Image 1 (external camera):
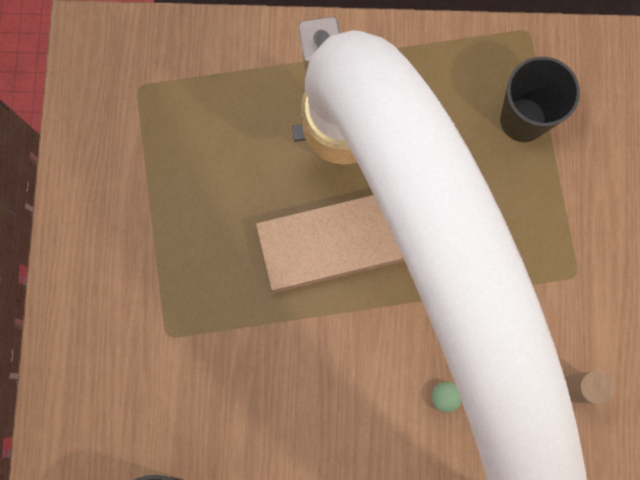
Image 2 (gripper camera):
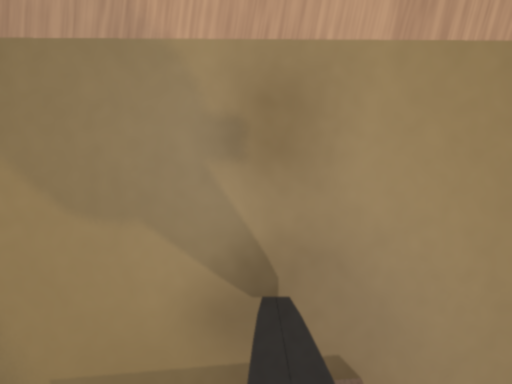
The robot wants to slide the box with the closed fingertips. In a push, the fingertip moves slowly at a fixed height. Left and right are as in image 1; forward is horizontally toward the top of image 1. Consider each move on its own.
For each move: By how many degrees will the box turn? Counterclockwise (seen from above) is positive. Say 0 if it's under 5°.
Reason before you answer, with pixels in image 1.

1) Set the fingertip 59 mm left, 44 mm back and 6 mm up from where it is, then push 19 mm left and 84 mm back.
Center of mass: [332, 242]
Path: [285, 200] to [265, 281]
Looking along the push, its line passes 57 mm right of the center of mass.
Pushing on the right turns it counterclockwise.
Answer: 35

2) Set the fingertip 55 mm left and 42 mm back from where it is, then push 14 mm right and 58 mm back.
Center of mass: [332, 242]
Path: [288, 198] to [302, 254]
Looking along the push, its line passes 33 mm right of the center of mass.
Pushing on the right turns it counterclockwise.
Answer: 27

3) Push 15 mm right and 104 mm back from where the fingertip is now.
Center of mass: [332, 242]
Path: [342, 159] to [357, 258]
Looking along the push, its line passes 23 mm left of the center of mass.
Pushing on the left turns it clockwise.
Answer: -36

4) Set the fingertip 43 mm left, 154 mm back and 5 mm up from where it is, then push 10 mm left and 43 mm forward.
Center of mass: [332, 242]
Path: [299, 306] to [289, 264]
Looking along the push, its line passes 48 mm left of the center of mass.
Pushing on the left turns it clockwise.
Answer: -17

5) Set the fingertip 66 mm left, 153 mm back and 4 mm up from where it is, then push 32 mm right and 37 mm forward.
Center of mass: [332, 242]
Path: [277, 305] to [308, 269]
Looking along the push, its line passes 1 mm left of the center of mass.
The fingertip meets that side 54° from head-on, so it slides along it, and the force ends up left of the center of mass.
That turns it clockwise.
Answer: -12

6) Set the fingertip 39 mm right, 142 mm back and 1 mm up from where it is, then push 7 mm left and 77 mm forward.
Center of mass: [332, 242]
Path: [380, 295] to [373, 220]
Looking along the push, its line passes 44 mm right of the center of mass.
Pushing on the right turns it counterclockwise.
Answer: 34
